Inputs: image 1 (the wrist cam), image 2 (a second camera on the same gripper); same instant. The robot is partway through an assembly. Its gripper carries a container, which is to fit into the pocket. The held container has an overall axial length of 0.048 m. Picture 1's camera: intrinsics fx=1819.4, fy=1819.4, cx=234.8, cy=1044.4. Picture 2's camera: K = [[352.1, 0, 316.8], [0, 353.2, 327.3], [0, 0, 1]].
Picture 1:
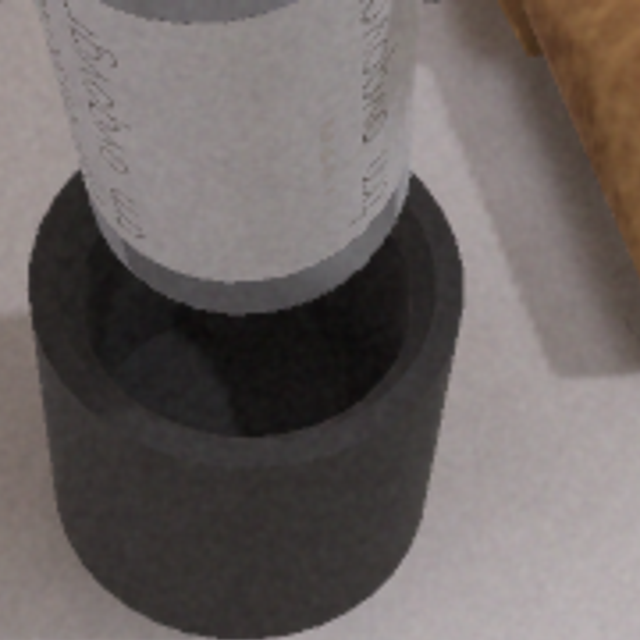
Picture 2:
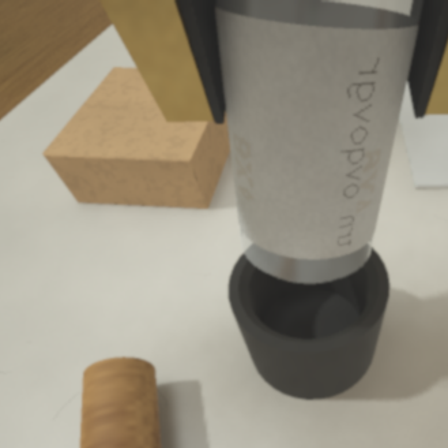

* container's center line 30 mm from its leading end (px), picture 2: x=314, y=81
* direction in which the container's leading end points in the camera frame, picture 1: [0.08, 0.11, 0.99]
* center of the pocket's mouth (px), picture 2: x=308, y=280
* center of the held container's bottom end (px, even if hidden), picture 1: x=249, y=172
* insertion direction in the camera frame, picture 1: [-0.02, 0.30, 0.95]
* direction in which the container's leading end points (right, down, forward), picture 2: [-0.07, 0.68, 0.73]
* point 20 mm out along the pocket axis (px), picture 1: x=251, y=104
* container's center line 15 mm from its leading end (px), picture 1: x=236, y=57
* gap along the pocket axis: 12 mm
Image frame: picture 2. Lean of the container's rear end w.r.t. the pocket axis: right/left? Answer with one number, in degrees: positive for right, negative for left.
5.7
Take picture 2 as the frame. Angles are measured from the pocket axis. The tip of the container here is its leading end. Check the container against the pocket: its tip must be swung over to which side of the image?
Right
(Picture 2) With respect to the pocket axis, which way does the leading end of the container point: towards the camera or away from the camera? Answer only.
towards
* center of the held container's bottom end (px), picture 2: x=306, y=248
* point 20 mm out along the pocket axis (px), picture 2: x=304, y=216
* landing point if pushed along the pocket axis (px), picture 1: x=246, y=273
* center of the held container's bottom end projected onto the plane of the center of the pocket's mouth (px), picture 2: x=308, y=283
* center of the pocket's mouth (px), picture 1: x=246, y=280
